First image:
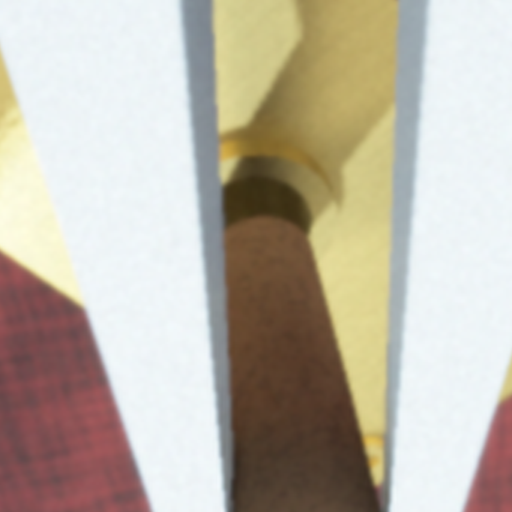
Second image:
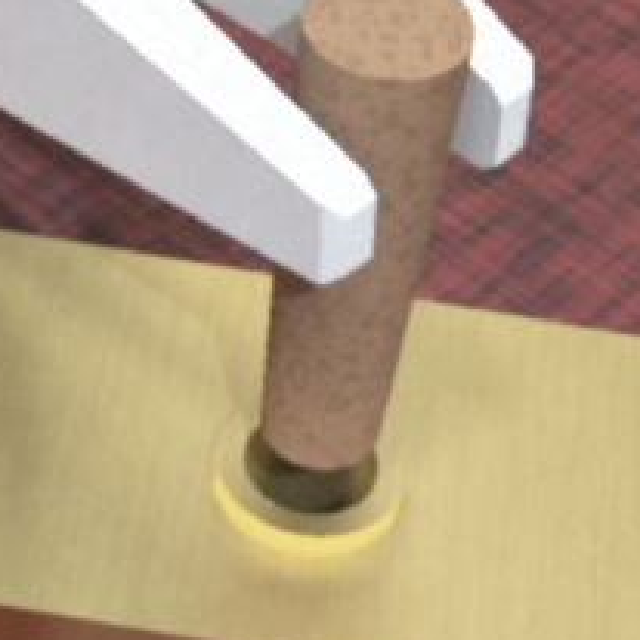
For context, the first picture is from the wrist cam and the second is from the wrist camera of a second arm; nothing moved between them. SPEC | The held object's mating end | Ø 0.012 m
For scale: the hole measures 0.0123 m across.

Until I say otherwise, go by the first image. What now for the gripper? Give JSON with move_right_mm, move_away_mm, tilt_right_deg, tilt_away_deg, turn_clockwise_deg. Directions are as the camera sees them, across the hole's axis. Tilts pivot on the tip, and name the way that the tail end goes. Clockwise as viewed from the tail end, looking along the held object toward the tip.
{"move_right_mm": -0.1, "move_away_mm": 0.0, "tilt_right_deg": 1, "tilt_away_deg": 1, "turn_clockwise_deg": 0}
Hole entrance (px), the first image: (251, 227)
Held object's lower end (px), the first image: (259, 262)
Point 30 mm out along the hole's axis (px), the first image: (296, 447)
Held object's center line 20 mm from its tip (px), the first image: (286, 405)
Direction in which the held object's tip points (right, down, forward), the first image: [-0.13, -0.76, 0.63]
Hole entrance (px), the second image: (311, 461)
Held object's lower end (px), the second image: (320, 422)
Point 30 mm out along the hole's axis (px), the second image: (362, 214)
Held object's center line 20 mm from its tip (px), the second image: (348, 257)
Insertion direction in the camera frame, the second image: [-0.08, 0.58, 0.81]
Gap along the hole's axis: 5.2 mm
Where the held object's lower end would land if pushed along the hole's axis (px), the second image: (312, 461)
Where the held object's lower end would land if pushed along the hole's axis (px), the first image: (252, 227)
